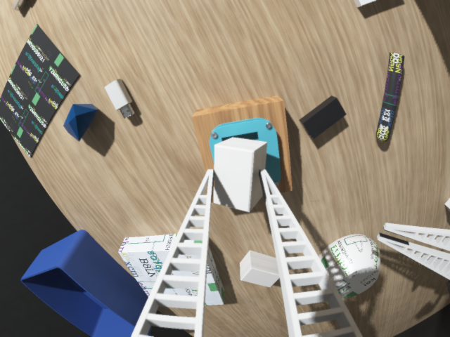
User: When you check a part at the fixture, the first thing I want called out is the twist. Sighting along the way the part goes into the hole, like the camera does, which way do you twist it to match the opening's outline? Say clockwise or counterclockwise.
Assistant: counterclockwise
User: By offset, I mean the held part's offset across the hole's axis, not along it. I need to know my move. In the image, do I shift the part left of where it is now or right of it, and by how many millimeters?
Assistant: Left of it, 3 mm
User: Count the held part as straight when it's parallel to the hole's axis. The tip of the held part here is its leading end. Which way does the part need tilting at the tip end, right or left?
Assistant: Left
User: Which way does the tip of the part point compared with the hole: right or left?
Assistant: Right
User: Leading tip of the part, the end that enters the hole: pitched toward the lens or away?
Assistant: Away
